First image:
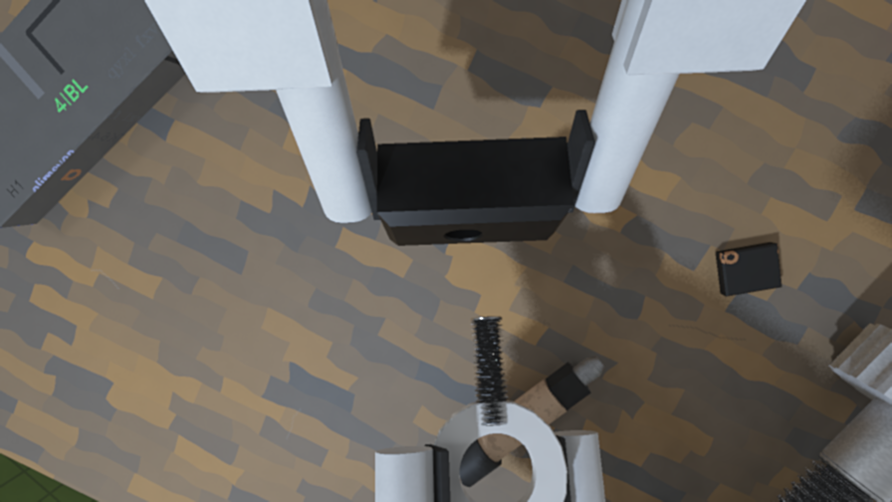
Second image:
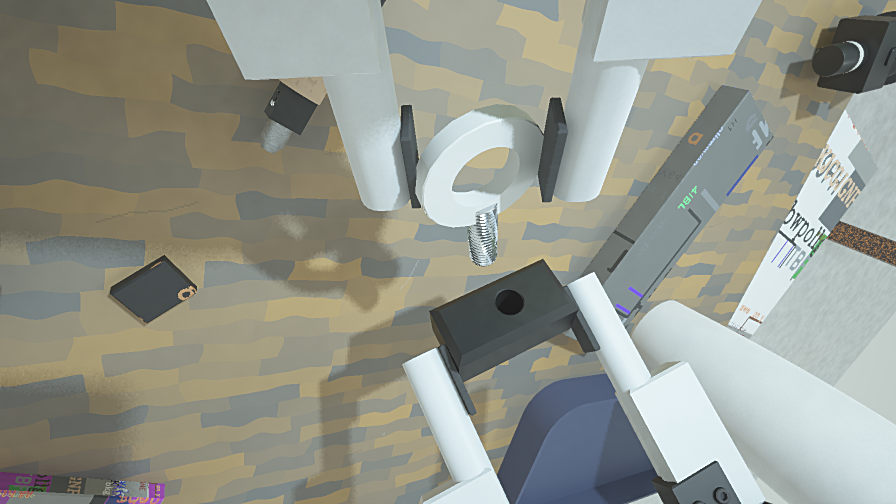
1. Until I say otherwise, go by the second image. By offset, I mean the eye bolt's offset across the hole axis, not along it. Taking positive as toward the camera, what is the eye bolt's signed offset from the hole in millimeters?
-5 mm
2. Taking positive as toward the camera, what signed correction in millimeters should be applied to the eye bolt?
+5 mm
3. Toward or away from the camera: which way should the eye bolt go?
Toward the camera
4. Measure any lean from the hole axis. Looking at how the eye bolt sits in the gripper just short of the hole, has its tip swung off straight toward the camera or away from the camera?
Its tip has swung 2° toward the camera.
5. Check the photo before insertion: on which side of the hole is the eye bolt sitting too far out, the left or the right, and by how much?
The left, 9 mm
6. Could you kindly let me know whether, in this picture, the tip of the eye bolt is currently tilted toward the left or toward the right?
The tip is tilted toward the right.
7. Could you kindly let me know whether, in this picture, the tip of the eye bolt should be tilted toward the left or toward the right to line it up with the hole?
The tip should be tilted toward the left.
